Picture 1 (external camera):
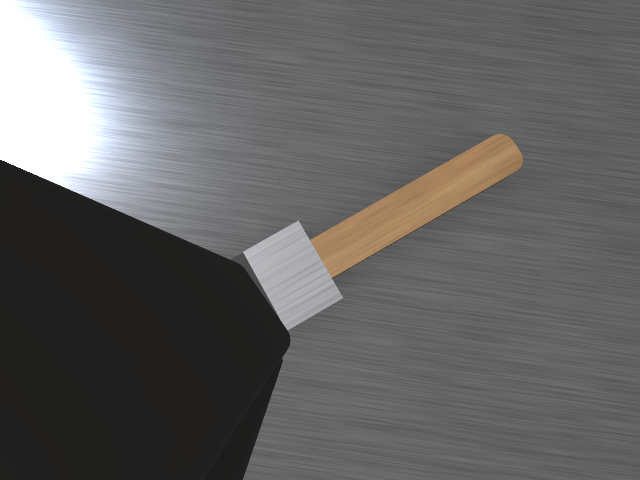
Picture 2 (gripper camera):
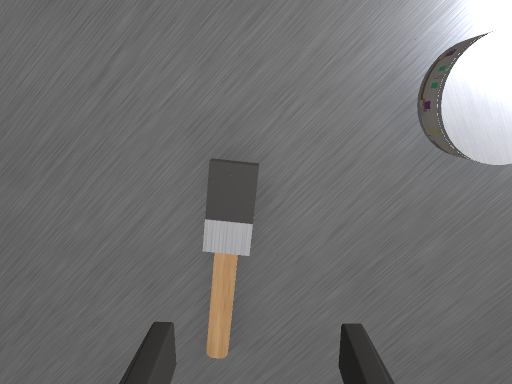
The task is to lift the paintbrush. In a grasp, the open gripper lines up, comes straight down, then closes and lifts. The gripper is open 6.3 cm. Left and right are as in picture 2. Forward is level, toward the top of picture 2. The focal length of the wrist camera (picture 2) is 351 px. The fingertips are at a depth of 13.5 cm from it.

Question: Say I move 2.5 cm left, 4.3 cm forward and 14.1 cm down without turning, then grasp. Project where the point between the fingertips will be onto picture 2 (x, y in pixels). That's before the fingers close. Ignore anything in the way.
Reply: (224, 168)

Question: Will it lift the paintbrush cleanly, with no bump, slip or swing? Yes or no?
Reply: Yes
